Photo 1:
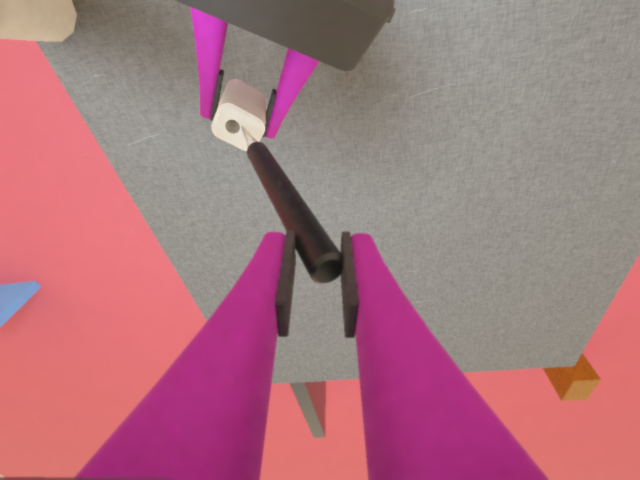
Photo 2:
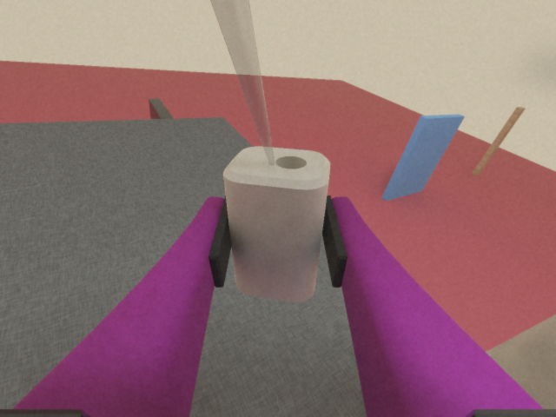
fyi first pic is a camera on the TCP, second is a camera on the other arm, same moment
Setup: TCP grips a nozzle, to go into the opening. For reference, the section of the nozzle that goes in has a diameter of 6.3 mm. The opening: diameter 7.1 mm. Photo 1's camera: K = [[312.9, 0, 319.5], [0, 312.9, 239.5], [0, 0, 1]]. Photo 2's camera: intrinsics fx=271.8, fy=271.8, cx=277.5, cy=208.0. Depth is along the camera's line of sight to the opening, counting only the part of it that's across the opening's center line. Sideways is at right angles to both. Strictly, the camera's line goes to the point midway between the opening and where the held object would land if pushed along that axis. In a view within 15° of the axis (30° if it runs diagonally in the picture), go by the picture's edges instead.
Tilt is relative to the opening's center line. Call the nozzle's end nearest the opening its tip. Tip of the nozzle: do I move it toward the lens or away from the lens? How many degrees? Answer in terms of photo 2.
Toward the lens, 13°

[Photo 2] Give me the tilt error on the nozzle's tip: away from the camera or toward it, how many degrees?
Away from the camera, 13°

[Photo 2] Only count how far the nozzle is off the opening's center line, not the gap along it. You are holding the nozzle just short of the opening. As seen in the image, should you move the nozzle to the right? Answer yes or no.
Yes

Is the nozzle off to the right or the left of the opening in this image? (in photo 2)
The left

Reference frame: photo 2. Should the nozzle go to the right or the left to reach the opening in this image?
The right

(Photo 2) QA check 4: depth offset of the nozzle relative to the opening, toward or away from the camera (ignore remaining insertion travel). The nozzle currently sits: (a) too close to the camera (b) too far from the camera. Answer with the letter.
a

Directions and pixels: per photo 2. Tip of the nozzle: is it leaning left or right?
Right.

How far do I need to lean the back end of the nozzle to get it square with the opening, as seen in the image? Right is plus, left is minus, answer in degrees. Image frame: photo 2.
11°

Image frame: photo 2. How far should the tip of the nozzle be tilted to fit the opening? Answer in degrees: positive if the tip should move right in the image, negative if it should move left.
-11°
